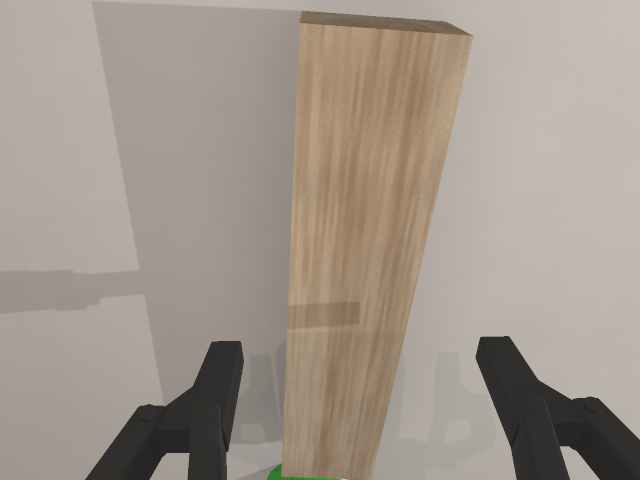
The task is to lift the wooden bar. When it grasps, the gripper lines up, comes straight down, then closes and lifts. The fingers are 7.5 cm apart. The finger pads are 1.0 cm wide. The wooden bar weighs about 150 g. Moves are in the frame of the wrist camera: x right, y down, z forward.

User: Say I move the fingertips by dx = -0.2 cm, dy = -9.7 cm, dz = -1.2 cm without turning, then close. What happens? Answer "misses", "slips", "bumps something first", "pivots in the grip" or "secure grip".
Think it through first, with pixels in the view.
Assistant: Open fingertips: [228, 30] and [484, 26]
Their height above the table: 0.8 cm
Way in: clear.
The fingers overlap it by 2.1 cm from their tips.
Width at the pads: 4.3 cm
Once gripped, the pads press on it head-on.
Weight: about 150 g
Center of mass: [345, 300], 9.9 cm horizontally from the middle of where it's gripped
The pads can hold that.
Answer: secure grip
